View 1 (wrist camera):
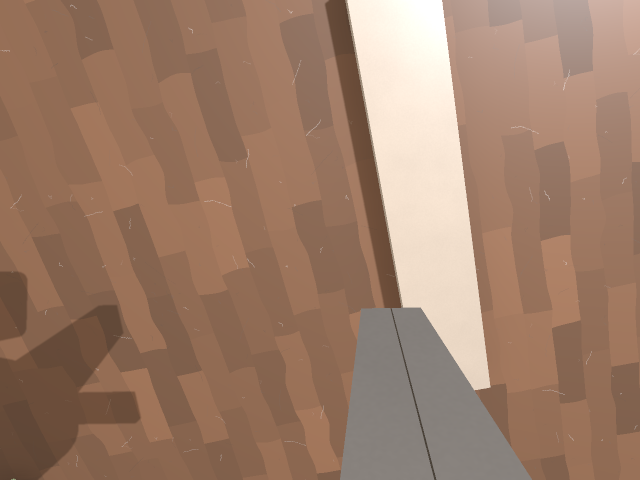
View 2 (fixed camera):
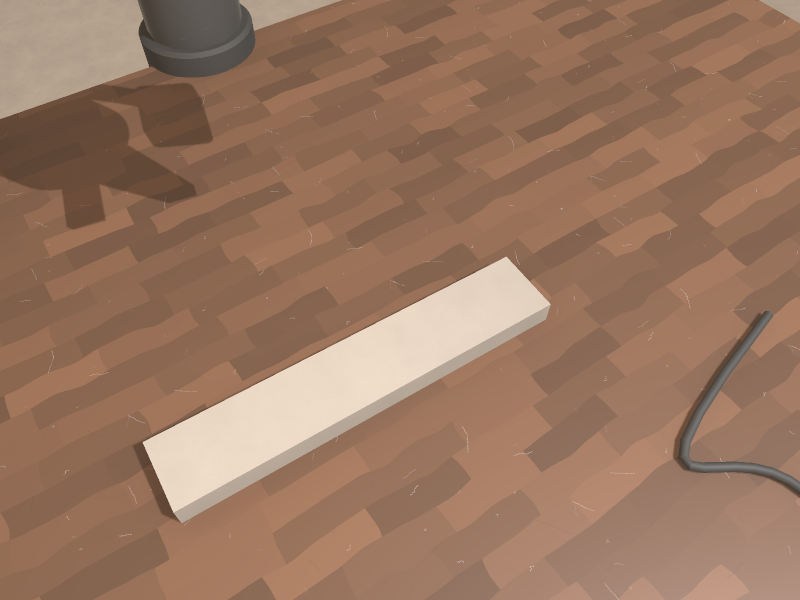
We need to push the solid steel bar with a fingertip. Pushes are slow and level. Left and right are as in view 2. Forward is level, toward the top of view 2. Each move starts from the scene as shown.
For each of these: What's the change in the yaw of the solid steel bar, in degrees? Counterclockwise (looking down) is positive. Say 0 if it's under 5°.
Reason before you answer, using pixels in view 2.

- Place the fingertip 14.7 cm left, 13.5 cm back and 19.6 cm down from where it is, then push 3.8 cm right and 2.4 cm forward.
Center of mass: (361, 375)
Path: (86, 524) to (176, 476)
The line of the push goes through the center of mass.
That leaves almost no lever to turn it.
Answer: 0

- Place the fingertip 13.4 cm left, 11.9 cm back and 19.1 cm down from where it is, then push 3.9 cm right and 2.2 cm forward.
Center of mass: (361, 375)
Path: (118, 488) to (207, 446)
The line of the push goes through the center of mass.
That leaves almost no lever to turn it.
Answer: 0

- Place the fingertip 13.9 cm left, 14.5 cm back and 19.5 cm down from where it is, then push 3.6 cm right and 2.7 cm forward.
Center of mass: (361, 375)
Path: (96, 546) to (185, 489)
The line of the push goes through the center of mass.
That leaves almost no lever to turn it.
Answer: 0
